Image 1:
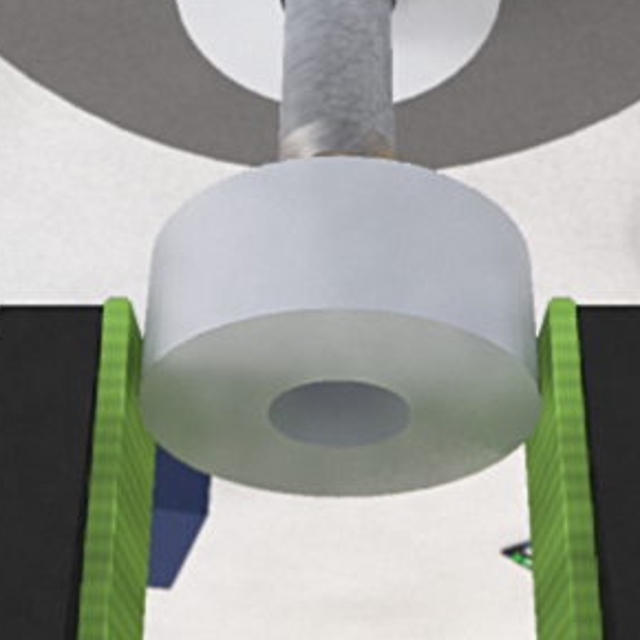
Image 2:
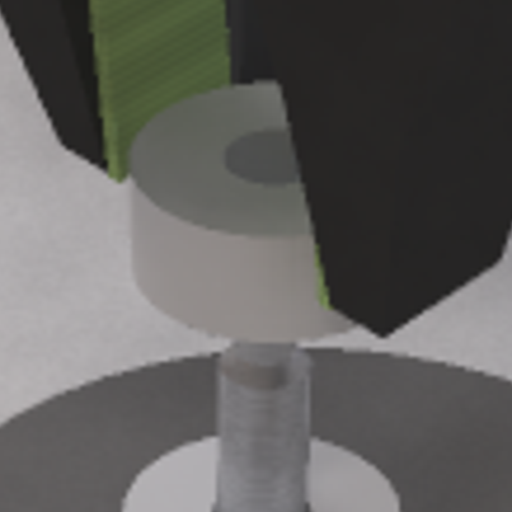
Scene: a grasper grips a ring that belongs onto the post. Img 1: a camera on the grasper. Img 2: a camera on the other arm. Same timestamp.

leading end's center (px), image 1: (340, 272)
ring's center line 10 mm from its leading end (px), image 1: (339, 414)
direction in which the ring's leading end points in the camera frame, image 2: [-0.02, 0.88, 0.47]
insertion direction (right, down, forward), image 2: [-0.04, 0.89, 0.45]
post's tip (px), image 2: (265, 349)
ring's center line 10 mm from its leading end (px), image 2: (275, 158)
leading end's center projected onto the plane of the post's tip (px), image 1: (341, 169)
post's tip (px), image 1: (336, 174)
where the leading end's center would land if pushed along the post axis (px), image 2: (273, 348)
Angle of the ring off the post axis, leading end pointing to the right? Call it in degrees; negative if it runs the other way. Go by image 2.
1
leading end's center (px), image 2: (275, 262)
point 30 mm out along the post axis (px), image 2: (272, 30)
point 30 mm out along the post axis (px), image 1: (331, 602)
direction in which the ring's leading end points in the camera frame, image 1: [0.01, -0.87, 0.49]
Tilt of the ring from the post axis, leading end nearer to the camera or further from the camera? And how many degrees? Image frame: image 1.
nearer, 2 degrees
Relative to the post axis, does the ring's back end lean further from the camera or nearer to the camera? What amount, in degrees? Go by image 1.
further, 2 degrees
